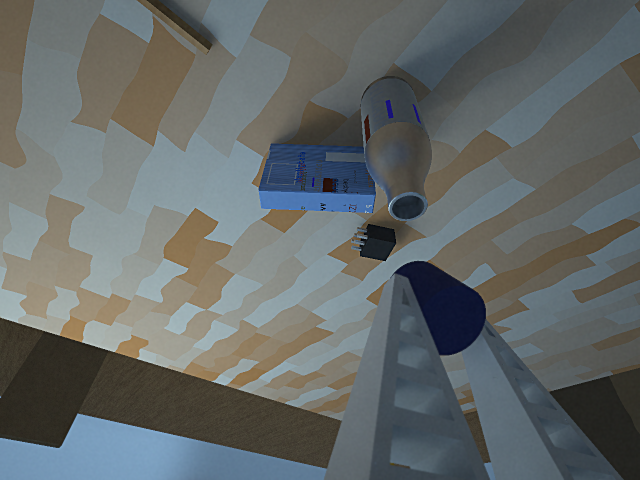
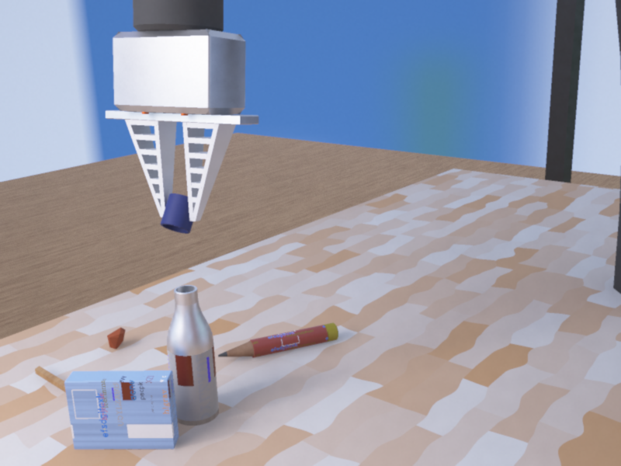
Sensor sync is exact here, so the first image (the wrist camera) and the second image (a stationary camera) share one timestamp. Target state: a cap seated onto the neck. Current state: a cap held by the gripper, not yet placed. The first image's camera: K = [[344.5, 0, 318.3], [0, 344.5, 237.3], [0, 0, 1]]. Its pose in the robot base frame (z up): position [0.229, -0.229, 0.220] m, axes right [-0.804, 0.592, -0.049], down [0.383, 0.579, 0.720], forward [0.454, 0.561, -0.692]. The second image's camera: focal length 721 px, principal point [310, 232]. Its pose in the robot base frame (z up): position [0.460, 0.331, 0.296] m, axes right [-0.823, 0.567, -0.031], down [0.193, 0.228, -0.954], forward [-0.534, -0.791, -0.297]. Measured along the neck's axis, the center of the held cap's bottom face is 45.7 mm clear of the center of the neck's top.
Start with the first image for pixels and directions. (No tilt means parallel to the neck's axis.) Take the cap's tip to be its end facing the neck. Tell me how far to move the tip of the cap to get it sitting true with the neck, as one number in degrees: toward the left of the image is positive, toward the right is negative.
-23°
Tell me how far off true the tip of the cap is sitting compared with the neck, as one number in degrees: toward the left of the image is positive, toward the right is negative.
23°
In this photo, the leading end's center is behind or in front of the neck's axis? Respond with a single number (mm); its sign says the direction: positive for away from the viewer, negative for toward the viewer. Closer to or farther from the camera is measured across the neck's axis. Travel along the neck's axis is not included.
-2.8
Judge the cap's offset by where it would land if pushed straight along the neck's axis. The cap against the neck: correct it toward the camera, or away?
away
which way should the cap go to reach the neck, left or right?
right
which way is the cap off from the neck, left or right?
left
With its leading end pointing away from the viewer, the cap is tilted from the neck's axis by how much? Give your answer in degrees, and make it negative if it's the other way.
+26
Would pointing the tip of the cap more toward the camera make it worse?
No
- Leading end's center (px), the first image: [414, 290]
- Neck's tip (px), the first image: [408, 207]
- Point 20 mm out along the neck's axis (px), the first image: [414, 240]
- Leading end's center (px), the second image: [175, 228]
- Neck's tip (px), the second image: [185, 289]
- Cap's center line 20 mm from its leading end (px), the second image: [183, 202]
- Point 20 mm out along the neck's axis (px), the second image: [183, 263]
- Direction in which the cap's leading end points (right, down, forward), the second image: [-0.24, 0.94, -0.23]
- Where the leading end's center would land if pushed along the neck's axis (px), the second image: [180, 288]
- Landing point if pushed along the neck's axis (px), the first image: [399, 204]
